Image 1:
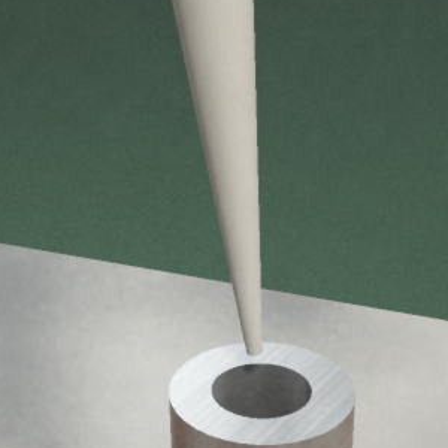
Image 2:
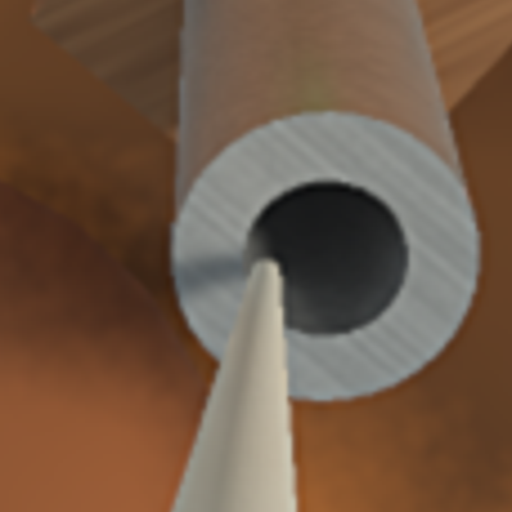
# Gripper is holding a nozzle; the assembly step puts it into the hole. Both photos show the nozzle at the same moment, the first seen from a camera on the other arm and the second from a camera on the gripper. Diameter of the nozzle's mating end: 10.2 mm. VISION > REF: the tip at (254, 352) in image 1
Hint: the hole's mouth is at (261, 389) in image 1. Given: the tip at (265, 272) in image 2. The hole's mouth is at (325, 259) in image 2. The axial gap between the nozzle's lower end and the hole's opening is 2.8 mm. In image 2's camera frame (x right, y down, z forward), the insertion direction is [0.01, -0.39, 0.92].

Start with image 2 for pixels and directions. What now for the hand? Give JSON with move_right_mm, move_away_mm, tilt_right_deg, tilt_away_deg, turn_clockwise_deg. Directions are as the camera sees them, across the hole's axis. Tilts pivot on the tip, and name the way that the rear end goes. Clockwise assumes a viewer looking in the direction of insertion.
{"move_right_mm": 4.6, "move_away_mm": 0.3, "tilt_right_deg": 4, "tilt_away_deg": -5, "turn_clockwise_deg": 0}
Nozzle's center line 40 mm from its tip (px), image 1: (218, 44)
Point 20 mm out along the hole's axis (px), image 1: (262, 247)
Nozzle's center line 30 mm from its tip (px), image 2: (241, 462)
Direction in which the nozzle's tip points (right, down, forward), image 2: [0.08, -0.48, 0.87]
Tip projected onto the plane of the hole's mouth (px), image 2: (265, 260)
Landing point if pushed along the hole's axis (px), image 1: (254, 370)
